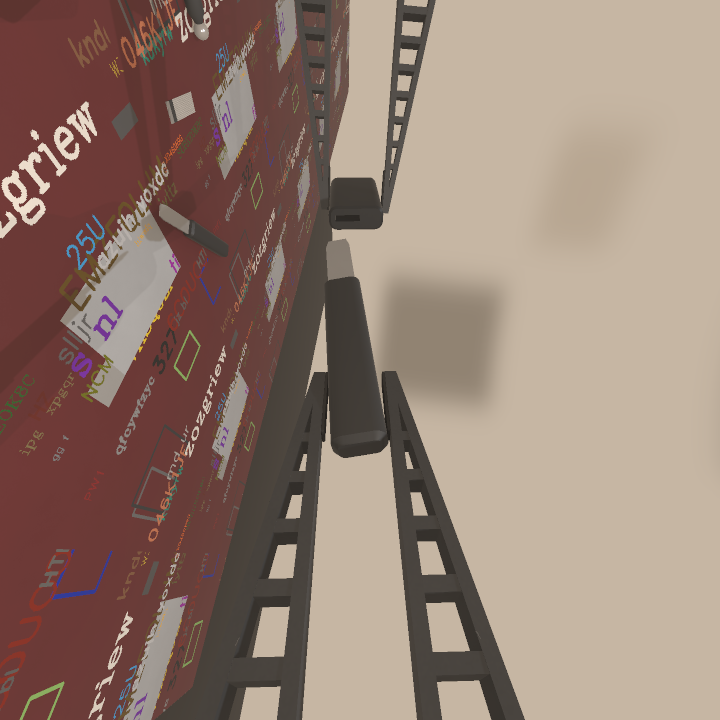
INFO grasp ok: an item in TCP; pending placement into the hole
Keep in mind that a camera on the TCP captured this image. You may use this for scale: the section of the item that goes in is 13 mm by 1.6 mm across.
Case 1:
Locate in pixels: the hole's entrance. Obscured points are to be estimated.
[347, 218]
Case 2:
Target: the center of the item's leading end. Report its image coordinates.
[337, 240]
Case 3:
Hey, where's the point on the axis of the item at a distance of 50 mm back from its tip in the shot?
[342, 289]
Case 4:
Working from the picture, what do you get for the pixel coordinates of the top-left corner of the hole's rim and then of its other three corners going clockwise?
[335, 215], [360, 215], [360, 221], [335, 221]
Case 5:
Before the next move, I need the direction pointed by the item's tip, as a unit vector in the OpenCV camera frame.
[-0.10, -0.69, 0.72]
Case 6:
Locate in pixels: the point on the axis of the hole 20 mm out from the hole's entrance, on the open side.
[348, 231]
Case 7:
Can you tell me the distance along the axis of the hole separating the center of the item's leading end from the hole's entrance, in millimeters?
25.0 mm
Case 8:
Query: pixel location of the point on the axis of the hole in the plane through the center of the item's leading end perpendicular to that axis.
[348, 234]
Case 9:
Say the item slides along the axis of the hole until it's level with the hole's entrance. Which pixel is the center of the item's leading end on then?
[337, 224]
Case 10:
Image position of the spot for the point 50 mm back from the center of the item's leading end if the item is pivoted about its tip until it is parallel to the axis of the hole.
[336, 286]
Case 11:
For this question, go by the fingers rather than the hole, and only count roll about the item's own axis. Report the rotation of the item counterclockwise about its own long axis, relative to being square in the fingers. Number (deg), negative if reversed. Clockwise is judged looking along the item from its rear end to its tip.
+8
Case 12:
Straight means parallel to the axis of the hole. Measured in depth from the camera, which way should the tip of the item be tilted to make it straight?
Away from the camera
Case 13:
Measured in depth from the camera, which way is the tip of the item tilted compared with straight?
Toward the camera
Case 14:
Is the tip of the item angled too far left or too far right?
Too far left
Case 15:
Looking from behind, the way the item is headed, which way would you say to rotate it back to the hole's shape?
Clockwise.
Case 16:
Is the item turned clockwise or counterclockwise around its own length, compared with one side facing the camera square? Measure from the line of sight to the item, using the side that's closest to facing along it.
counterclockwise
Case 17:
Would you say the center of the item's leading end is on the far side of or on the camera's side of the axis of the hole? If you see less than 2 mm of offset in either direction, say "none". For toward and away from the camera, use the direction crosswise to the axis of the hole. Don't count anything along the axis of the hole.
far side
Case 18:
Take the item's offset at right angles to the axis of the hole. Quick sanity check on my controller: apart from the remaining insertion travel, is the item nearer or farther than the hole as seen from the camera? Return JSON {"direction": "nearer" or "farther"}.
{"direction": "farther"}
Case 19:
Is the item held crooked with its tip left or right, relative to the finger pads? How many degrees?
left, 5 degrees
